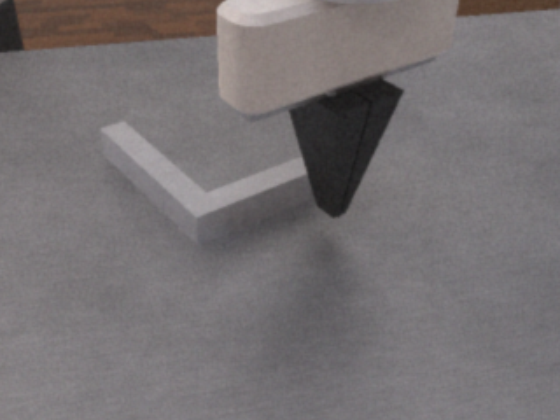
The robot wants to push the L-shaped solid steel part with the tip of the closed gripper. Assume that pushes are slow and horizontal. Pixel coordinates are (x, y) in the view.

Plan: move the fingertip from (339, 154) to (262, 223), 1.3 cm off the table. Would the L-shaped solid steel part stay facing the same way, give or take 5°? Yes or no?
No
